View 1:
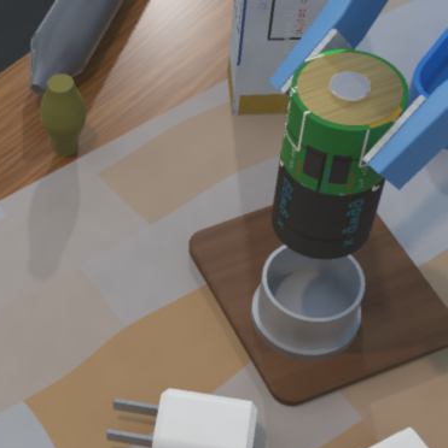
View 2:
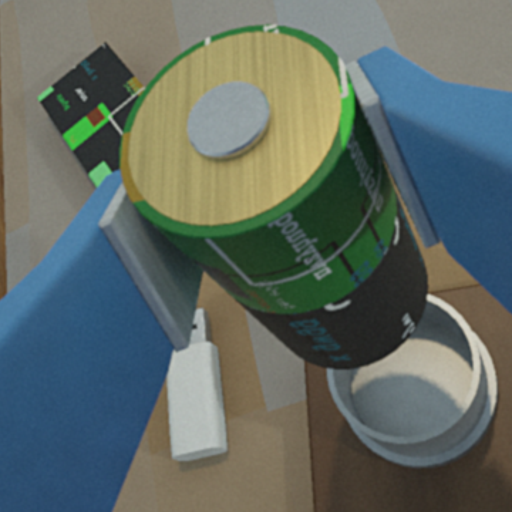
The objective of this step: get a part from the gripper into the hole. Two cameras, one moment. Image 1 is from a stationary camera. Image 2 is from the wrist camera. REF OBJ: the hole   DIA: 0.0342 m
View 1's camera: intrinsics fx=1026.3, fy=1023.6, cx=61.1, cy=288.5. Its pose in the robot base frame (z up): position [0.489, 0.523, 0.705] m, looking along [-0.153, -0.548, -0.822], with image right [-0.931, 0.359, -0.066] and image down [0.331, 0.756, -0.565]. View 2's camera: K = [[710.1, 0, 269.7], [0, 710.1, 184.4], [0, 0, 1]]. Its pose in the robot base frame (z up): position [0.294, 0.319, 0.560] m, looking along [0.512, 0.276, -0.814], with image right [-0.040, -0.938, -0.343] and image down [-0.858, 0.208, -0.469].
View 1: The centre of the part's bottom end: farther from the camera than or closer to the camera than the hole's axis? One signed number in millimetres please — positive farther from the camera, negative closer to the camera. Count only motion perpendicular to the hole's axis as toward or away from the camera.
-5
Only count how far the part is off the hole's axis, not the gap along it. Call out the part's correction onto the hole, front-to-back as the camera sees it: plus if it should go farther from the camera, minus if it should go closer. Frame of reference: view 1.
+5 mm
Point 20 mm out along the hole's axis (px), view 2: (382, 338)
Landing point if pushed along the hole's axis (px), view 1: (305, 288)
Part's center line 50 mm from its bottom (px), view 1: (343, 115)
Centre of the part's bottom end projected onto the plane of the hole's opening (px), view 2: (387, 345)
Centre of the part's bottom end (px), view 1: (321, 220)
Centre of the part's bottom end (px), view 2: (345, 288)
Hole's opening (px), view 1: (313, 279)
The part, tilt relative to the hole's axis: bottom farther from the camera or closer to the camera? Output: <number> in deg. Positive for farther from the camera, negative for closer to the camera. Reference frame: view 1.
0
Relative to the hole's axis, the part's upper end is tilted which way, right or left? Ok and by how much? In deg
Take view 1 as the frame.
Left, 1°
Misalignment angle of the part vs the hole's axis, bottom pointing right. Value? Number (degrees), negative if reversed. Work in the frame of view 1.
1
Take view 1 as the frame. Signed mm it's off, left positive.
2 mm
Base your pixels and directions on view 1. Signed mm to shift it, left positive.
-2 mm
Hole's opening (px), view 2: (400, 363)
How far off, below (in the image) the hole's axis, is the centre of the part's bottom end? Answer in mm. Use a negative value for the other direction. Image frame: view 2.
-5
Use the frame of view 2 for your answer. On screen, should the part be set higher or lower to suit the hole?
lower
